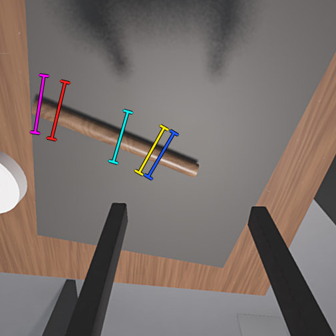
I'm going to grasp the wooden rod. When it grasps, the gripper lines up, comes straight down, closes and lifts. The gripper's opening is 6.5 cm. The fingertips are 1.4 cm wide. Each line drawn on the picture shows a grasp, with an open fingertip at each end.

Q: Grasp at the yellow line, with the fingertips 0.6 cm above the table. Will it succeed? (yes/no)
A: yes
